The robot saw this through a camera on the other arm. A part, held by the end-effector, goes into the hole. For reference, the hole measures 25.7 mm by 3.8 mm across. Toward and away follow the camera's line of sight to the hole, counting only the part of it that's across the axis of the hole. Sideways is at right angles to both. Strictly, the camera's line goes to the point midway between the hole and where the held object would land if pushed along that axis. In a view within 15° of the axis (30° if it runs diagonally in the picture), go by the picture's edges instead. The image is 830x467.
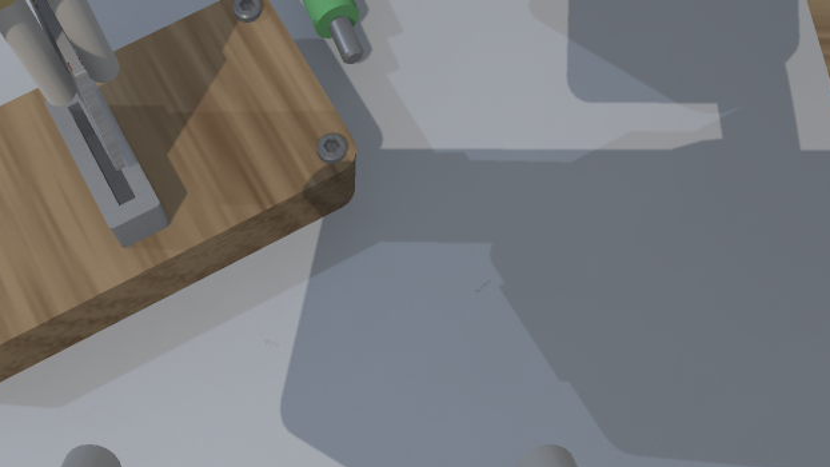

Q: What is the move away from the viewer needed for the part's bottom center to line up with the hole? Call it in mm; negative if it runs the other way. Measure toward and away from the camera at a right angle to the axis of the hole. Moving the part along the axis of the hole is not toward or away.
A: -4.1

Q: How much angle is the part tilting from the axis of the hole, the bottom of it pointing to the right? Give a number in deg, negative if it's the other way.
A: -3

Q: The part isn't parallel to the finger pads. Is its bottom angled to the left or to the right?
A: Left

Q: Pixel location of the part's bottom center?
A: [95, 122]

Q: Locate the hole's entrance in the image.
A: [101, 151]

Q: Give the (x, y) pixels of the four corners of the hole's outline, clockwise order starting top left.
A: [67, 106], [83, 99], [135, 197], [119, 205]

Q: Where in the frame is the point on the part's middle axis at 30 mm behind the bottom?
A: [53, 25]

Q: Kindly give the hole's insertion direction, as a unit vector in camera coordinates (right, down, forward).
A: [0.03, 0.23, 0.97]

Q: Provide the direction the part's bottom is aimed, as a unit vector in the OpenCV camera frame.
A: [-0.02, 0.25, 0.97]

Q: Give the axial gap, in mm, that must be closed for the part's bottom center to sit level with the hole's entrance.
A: 3.7 mm

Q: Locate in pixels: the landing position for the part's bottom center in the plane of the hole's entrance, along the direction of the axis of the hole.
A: [100, 131]

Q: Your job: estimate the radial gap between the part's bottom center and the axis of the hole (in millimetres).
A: 4.5 mm
